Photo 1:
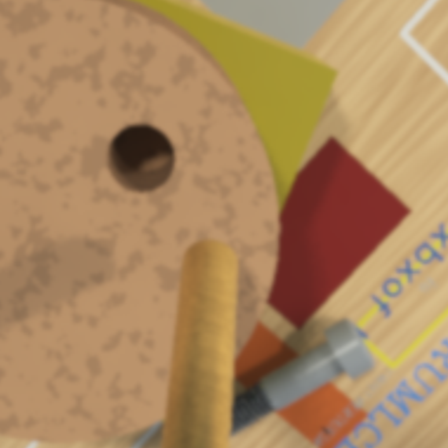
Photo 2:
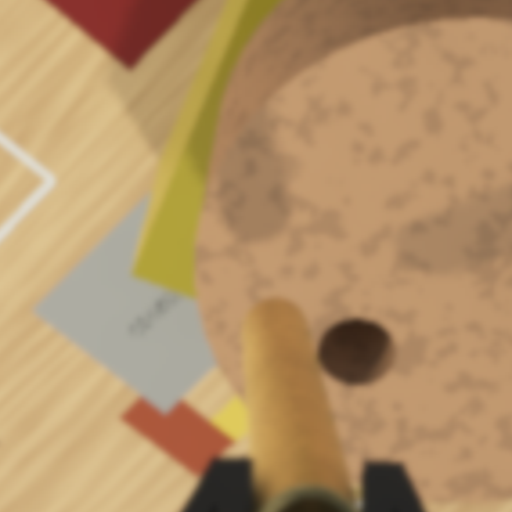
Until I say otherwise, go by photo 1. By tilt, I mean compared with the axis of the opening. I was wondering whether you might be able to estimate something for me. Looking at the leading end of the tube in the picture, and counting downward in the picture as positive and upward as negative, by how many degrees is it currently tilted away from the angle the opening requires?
-20°
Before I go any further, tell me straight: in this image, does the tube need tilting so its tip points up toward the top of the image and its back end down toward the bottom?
No
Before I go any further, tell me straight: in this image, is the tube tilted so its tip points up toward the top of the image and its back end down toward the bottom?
Yes
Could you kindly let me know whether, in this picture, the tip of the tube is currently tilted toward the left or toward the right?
The tip is tilted toward the right.
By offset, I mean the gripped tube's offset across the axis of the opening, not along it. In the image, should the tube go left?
Yes
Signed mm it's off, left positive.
-14.0 mm
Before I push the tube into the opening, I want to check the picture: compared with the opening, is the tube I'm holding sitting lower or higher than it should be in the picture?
lower
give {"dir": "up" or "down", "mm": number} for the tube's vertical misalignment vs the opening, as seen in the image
{"dir": "down", "mm": 17.0}
